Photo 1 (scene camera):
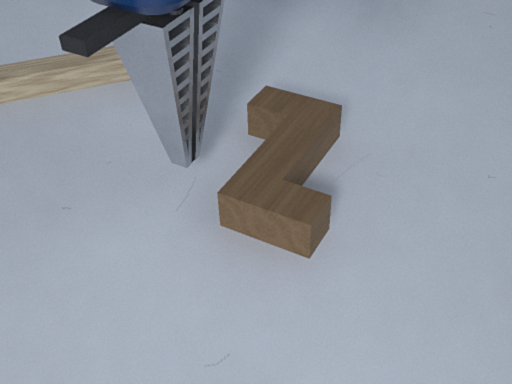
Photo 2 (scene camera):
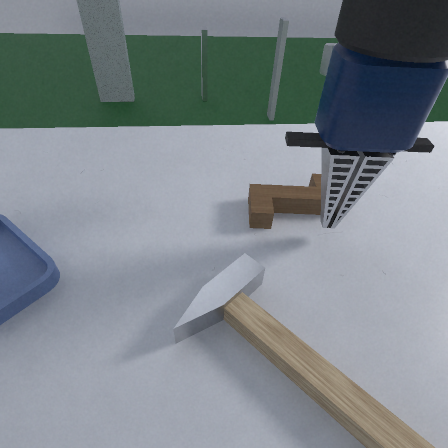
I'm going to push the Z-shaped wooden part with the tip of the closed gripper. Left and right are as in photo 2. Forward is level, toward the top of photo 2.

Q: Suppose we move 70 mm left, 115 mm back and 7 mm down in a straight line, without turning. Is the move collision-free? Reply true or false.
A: false
